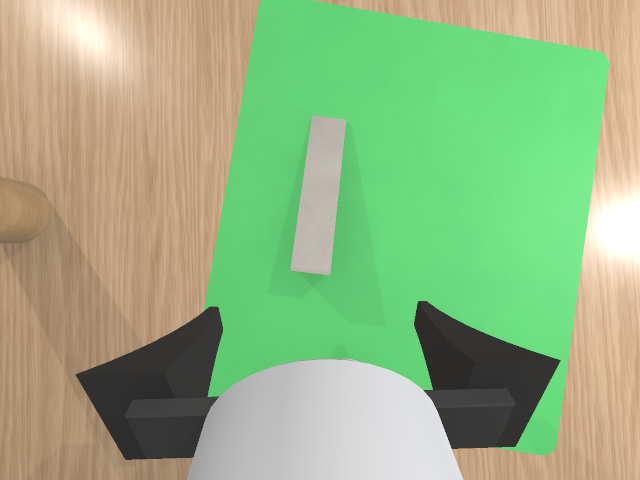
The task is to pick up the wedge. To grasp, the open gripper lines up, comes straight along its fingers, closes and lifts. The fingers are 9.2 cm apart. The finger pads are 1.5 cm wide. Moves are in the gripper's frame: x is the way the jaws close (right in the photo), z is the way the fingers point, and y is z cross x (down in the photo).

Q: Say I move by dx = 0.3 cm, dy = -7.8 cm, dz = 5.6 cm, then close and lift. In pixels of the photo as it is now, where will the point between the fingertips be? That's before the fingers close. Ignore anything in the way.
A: (319, 122)

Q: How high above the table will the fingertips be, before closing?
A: 4.6 cm

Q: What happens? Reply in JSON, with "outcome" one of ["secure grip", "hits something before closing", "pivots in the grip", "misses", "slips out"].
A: {"outcome": "misses"}

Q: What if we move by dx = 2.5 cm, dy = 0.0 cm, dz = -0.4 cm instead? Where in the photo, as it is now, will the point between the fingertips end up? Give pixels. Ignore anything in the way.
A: (372, 319)

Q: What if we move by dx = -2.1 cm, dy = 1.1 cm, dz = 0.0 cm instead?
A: (276, 333)

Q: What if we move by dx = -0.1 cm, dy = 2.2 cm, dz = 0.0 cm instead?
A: (317, 349)

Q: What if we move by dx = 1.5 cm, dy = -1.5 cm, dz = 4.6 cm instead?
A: (342, 240)

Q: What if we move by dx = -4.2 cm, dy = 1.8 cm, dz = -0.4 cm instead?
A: (232, 351)

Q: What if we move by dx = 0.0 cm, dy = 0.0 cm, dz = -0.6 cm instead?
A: (319, 324)

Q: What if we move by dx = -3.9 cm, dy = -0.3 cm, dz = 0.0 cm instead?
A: (235, 312)
